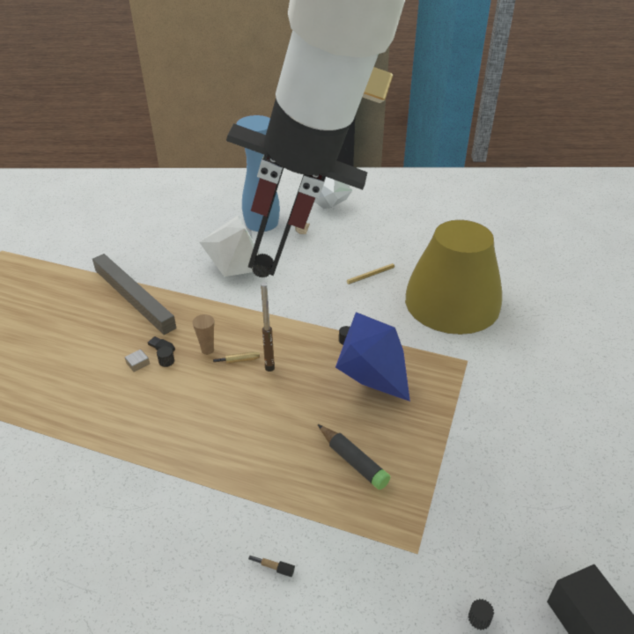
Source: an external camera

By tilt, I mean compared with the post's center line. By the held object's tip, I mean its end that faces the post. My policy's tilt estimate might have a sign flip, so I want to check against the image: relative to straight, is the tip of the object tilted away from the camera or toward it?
The tip is tilted away from the camera.

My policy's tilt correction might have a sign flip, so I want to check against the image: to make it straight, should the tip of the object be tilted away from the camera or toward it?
The tip should be tilted toward the camera.

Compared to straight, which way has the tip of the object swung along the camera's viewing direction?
Away from the camera

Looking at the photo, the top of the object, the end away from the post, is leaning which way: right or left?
right

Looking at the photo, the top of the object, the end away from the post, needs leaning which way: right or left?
left

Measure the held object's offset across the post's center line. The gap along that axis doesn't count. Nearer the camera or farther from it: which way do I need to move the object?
Farther from it.

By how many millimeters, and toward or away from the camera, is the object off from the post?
4 mm toward the camera.

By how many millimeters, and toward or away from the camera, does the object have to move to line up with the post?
4 mm away from the camera.

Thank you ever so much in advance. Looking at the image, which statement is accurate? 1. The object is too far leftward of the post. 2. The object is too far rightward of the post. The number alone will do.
1

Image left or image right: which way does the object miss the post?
Image left

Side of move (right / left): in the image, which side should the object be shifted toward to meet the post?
Right
